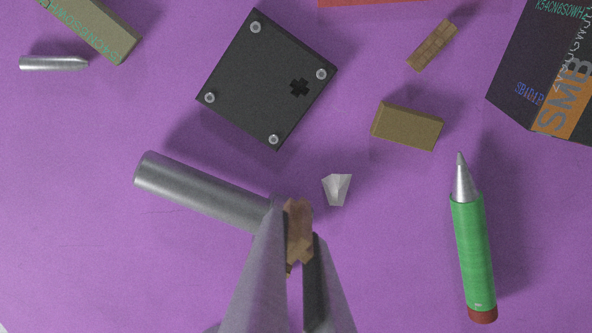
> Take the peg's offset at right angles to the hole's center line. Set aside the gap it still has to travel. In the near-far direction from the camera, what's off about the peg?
It's too far from the camera.
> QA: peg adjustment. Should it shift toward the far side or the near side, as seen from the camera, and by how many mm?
Near side, 15.0 mm
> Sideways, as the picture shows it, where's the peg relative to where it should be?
Too far left
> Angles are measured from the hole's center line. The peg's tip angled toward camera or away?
away
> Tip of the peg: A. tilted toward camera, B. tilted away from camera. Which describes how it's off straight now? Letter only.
B
